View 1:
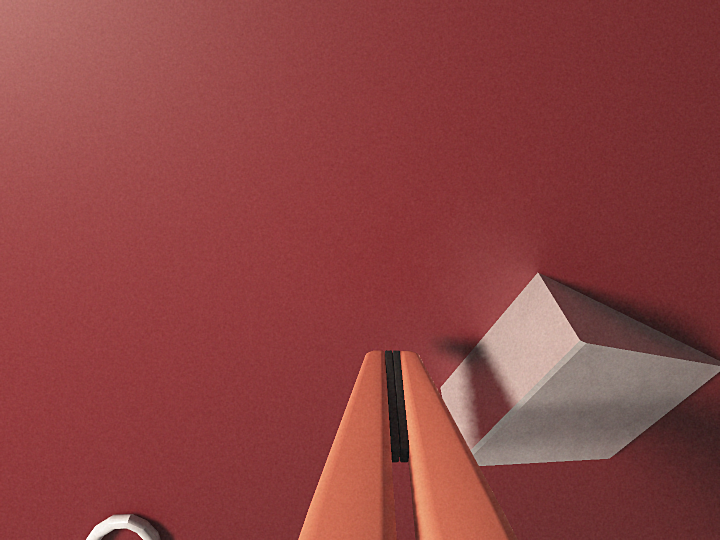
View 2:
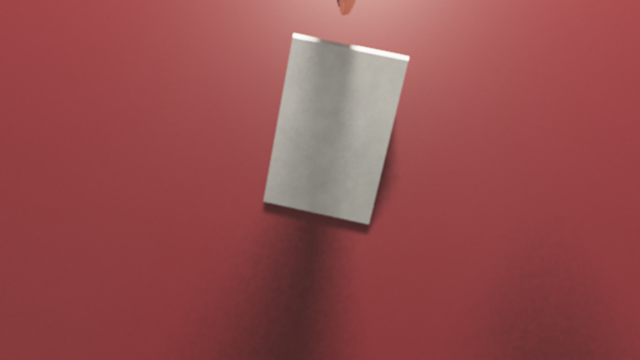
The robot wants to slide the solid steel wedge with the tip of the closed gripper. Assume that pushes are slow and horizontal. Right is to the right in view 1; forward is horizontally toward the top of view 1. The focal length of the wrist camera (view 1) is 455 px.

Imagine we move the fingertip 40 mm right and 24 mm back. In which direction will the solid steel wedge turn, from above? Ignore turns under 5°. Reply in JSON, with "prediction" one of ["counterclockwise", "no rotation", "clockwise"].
{"prediction": "counterclockwise"}
